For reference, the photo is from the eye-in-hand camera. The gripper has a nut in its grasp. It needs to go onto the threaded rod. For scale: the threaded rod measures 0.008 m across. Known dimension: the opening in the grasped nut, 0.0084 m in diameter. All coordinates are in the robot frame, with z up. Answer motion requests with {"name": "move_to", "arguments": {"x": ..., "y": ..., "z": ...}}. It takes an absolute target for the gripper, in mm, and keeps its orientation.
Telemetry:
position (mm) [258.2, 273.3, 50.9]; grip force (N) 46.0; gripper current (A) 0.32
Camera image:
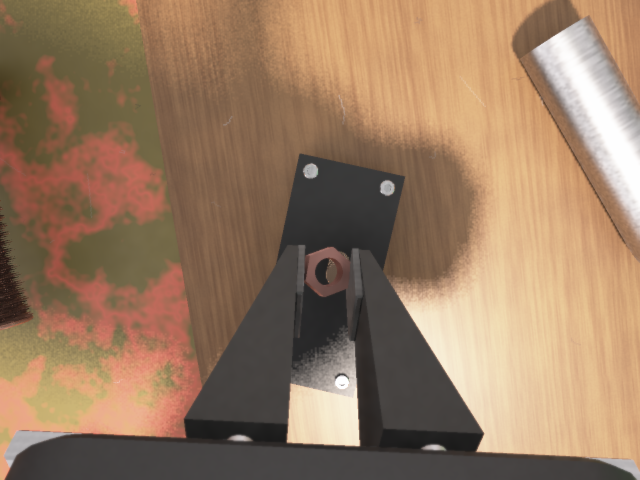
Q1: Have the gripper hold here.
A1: {"name": "move_to", "arguments": {"x": 258.2, "y": 273.3, "z": 50.9}}
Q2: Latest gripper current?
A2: 0.32 A
